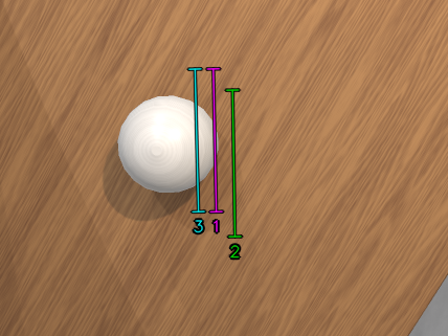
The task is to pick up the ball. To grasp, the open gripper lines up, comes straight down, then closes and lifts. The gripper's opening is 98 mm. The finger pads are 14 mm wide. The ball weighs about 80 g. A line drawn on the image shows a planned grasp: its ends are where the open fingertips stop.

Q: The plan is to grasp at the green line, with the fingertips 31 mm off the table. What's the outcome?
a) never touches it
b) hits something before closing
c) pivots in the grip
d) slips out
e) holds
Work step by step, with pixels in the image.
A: Open fingertips: (232, 90) and (235, 236)
Way in: clear.
Between the pads: nothing. They close 3 mm to the side of it.
Answer: a
